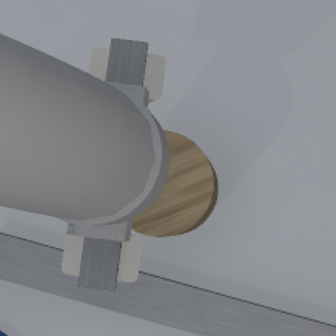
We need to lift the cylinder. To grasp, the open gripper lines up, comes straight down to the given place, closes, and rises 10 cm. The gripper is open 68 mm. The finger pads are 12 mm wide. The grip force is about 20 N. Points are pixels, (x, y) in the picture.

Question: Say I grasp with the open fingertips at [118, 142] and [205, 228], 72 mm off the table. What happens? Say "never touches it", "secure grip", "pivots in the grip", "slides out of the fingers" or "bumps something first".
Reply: secure grip
